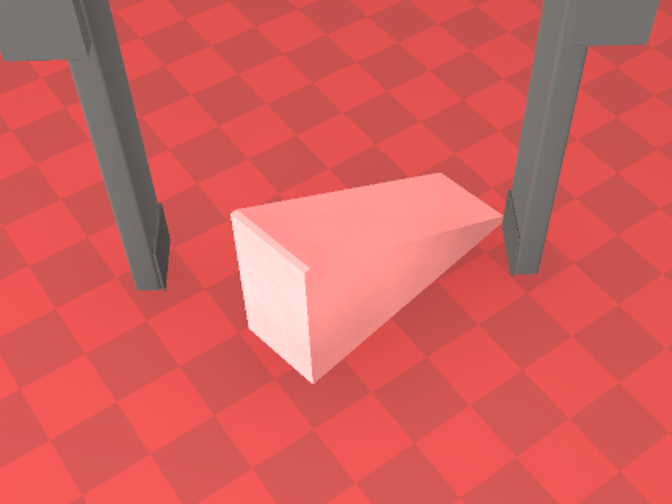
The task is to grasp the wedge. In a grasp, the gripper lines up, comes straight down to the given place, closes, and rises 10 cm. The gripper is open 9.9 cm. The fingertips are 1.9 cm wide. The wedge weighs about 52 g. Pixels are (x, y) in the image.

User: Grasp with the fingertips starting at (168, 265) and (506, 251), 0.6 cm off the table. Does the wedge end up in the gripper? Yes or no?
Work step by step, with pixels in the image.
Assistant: Way in: clear.
The fingers overlap it by 3.6 cm from their tips.
Width at the pads: 3.8 cm
Once gripped, the pads press on it head-on.
Weight: about 52 g
Center of mass: (352, 260), 1.0 cm horizontally from the middle of where it's gripped
The pads can hold that.
Answer: Yes
